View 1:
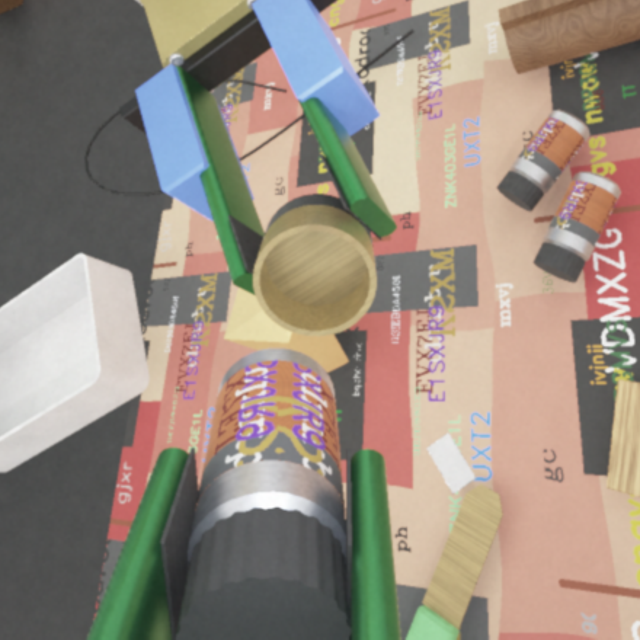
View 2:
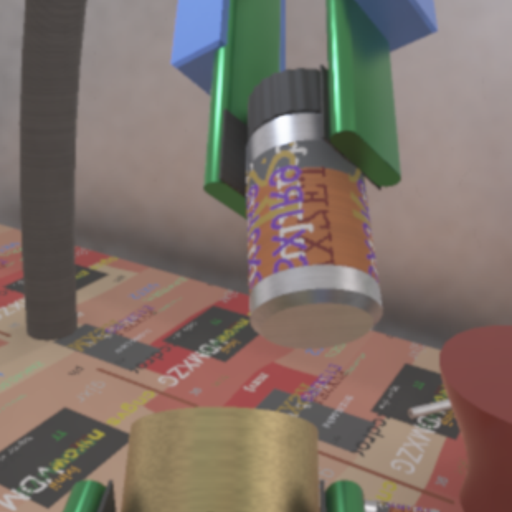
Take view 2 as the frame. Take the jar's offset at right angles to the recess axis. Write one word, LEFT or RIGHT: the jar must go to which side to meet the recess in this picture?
LEFT

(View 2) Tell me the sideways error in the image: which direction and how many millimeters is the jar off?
Right, 16.1 mm

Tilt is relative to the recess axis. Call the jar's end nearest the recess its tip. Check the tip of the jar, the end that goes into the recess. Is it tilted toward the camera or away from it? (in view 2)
Toward the camera

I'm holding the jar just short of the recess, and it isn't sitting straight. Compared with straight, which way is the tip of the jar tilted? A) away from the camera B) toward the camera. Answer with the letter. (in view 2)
B

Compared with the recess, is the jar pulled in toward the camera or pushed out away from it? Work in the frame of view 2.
Pushed out

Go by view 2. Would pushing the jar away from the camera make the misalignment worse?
Yes

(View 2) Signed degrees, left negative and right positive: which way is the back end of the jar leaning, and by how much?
-3°

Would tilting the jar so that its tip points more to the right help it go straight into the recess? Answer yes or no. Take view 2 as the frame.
no

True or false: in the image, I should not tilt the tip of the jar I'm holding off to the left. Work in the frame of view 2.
False
